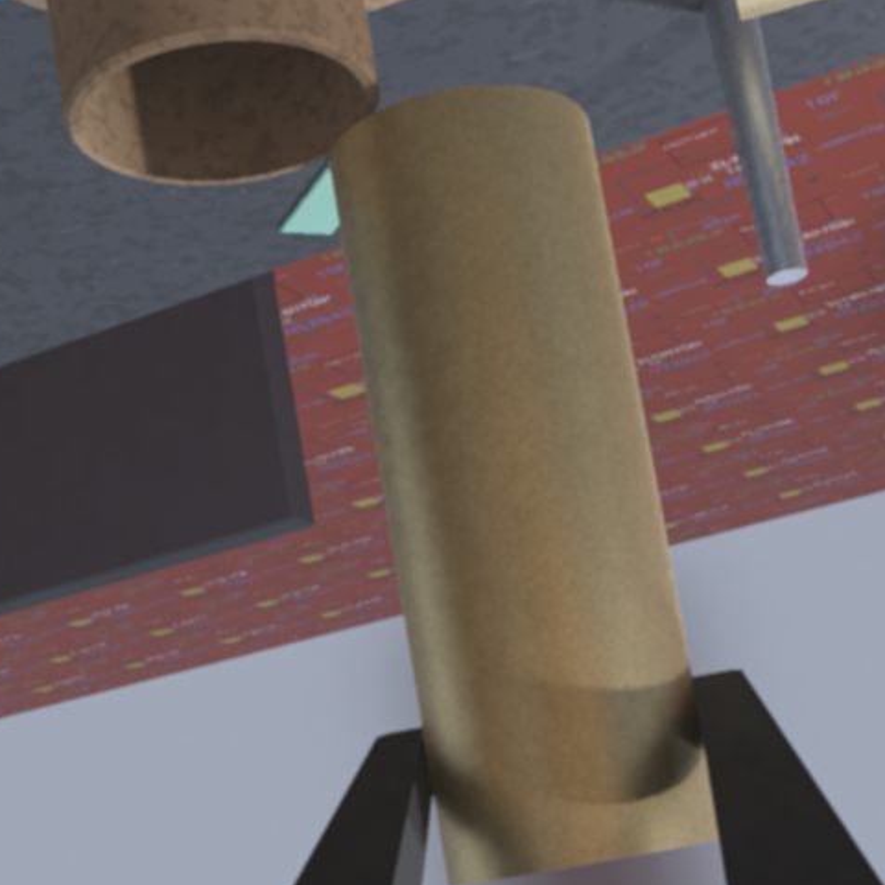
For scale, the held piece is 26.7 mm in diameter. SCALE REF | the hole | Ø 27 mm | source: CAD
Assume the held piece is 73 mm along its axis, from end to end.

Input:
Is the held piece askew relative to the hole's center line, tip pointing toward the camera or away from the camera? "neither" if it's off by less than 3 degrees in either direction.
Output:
neither

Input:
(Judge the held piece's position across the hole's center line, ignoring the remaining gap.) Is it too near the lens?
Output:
No

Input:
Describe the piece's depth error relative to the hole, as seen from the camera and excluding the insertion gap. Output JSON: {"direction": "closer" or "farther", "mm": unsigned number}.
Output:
{"direction": "farther", "mm": 8.9}

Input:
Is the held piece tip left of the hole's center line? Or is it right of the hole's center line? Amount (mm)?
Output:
Right, 22.1 mm

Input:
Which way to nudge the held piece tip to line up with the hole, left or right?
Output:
Left

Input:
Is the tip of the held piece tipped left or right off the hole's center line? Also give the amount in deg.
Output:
0 degrees

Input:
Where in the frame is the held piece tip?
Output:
(460, 149)

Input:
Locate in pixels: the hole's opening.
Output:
(225, 116)

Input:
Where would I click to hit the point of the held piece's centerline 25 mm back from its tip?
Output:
(501, 384)

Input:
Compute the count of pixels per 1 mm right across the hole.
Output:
10.6

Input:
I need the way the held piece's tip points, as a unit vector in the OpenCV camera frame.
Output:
[-0.17, -0.98, 0.12]

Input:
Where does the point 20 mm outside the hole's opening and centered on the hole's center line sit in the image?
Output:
(258, 314)

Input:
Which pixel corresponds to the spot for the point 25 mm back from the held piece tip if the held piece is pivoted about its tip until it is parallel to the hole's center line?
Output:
(503, 383)

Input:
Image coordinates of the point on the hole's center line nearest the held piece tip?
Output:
(230, 141)

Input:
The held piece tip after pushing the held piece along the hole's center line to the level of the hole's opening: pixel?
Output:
(455, 125)
